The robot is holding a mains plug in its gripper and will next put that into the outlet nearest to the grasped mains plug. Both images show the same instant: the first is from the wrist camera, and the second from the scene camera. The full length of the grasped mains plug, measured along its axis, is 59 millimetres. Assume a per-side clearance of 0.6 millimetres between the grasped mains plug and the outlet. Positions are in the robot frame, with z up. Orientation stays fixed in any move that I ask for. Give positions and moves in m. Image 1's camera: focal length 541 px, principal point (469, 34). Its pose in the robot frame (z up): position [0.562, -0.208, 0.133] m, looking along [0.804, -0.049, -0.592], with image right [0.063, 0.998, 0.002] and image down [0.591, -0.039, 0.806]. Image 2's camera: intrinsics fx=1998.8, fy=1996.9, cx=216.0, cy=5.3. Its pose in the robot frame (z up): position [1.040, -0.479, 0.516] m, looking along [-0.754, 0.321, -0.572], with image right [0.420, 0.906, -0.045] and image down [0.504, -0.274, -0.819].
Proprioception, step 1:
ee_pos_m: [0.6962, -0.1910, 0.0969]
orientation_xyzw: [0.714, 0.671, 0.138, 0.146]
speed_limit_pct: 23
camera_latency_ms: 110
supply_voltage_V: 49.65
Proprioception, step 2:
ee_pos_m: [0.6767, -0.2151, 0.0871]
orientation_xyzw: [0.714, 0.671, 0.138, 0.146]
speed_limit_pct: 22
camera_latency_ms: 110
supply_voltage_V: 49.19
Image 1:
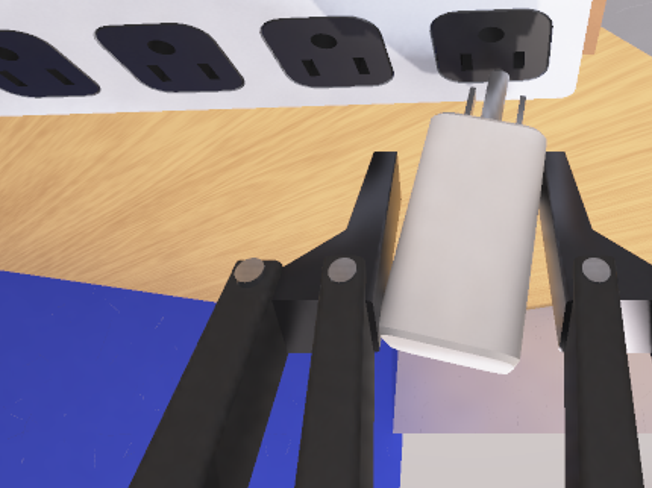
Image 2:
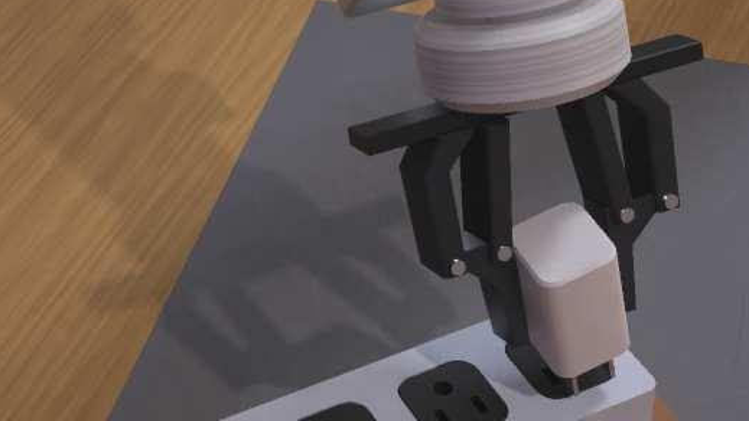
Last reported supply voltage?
49.19 V
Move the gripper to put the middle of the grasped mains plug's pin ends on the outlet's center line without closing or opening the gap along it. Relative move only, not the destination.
[-0.0103, -0.0013, 0.0000]
